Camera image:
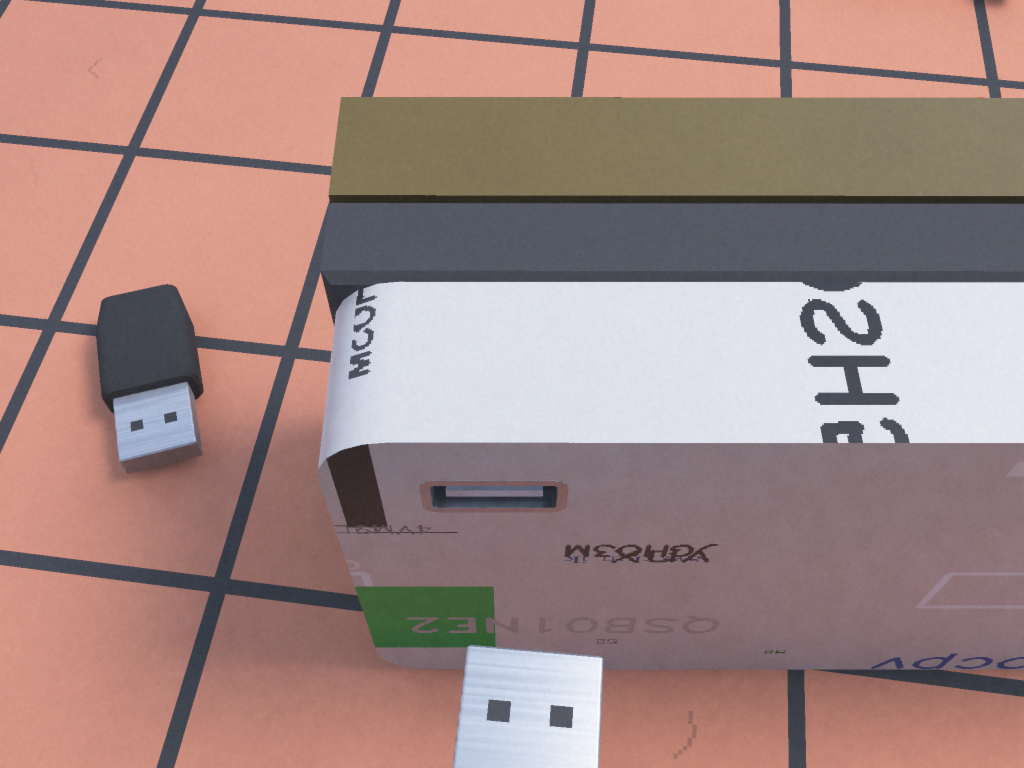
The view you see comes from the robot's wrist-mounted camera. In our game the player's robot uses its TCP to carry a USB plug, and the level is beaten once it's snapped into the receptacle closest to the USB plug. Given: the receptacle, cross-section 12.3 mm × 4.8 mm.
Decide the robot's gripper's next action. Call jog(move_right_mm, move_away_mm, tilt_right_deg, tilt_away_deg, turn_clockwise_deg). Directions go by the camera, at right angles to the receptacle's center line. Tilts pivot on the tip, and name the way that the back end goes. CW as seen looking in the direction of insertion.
jog(-3.8, 0.2, 5, 4, 0)

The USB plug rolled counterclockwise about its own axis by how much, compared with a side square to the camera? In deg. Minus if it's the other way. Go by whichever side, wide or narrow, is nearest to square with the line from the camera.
1

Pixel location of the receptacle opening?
(494, 496)

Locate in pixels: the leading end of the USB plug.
(534, 659)

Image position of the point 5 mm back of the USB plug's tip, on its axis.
(530, 714)

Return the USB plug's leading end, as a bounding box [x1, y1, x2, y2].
[467, 643, 603, 674]

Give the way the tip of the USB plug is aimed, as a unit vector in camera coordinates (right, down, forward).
[0.09, -0.80, 0.60]

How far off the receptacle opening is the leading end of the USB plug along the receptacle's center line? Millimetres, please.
16.2 mm

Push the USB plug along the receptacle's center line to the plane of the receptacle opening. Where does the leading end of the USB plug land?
(532, 495)
